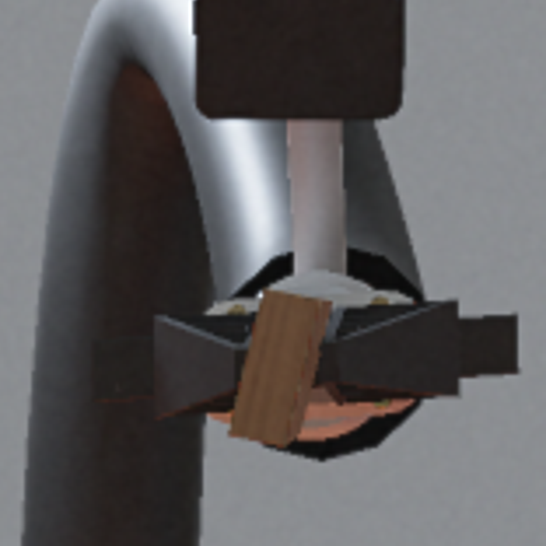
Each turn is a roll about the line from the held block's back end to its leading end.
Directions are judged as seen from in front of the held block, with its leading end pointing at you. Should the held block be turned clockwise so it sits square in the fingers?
No
